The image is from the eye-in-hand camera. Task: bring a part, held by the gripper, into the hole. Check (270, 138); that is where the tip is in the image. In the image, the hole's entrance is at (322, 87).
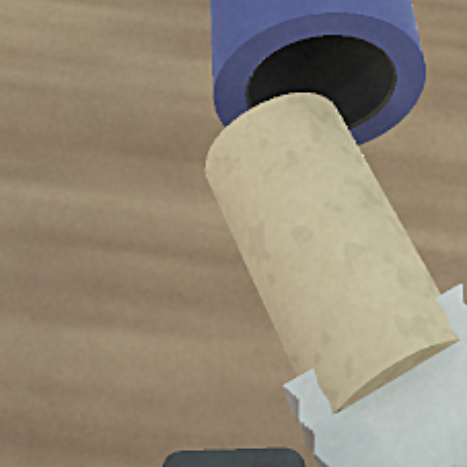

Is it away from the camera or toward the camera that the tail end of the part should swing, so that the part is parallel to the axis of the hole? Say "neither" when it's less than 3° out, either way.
toward
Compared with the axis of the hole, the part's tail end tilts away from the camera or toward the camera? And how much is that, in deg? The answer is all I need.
away, 7°
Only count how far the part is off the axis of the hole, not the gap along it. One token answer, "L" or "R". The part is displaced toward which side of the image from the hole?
L
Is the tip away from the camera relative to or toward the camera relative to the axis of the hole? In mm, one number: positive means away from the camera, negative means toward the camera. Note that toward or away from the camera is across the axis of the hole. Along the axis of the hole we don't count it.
2.6
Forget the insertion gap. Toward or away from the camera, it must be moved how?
Toward the camera
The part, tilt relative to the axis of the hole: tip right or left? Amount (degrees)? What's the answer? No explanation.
left, 18°
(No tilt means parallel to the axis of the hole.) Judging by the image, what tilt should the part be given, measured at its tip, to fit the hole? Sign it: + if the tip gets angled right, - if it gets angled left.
18°
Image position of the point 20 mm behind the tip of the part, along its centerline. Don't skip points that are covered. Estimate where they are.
(397, 389)
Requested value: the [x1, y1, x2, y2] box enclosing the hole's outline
[249, 37, 393, 134]
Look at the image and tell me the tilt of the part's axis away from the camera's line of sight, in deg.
59°
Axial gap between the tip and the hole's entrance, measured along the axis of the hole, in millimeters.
1.7 mm
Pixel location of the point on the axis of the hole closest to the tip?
(324, 106)
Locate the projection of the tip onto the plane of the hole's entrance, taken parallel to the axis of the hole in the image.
(269, 119)
